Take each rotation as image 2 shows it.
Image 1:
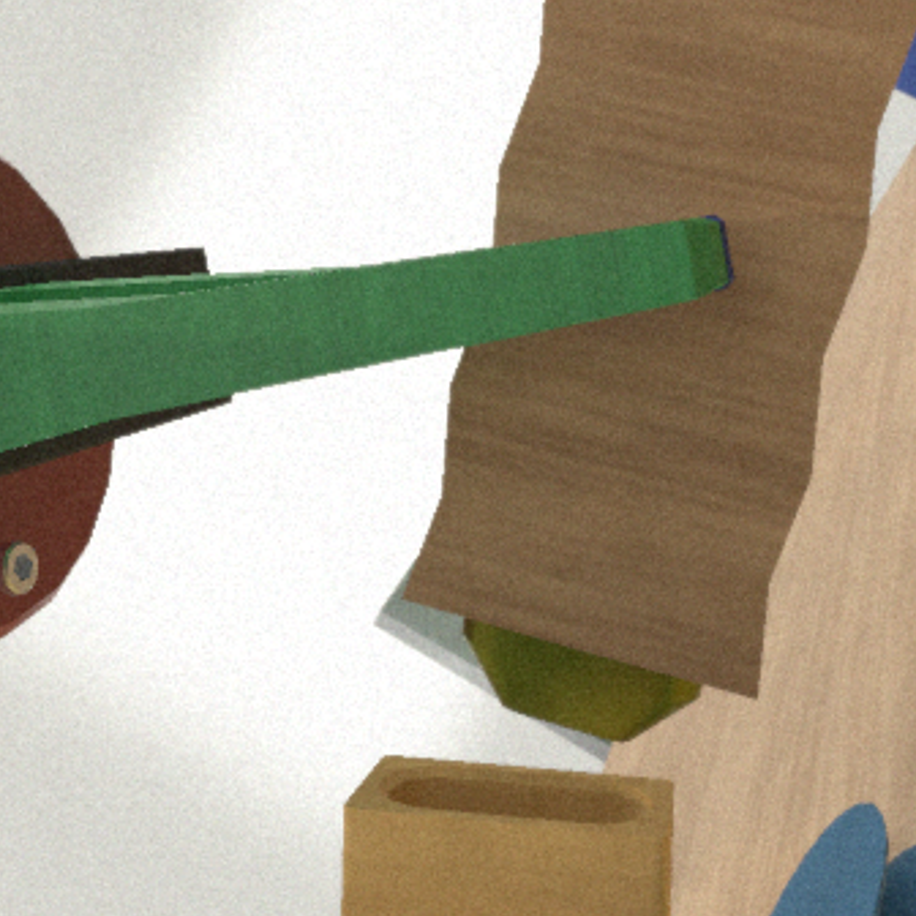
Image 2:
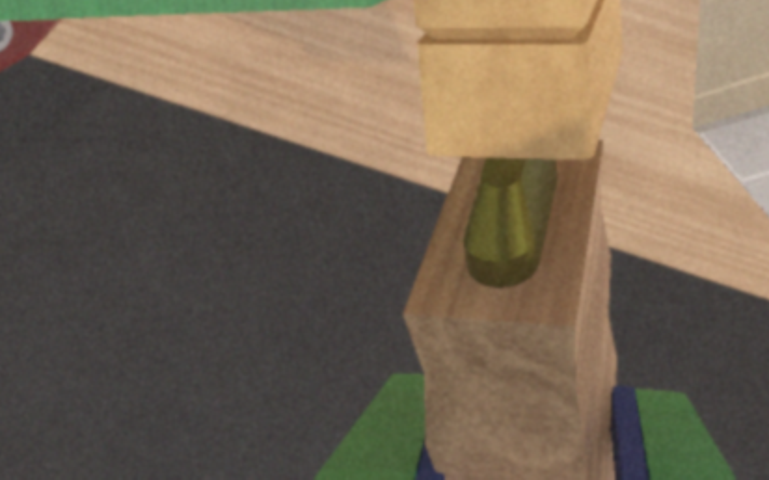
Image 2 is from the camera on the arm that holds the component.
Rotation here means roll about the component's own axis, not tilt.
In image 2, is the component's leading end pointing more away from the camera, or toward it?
toward
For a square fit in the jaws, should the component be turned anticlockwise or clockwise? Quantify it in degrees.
anticlockwise, 7 degrees
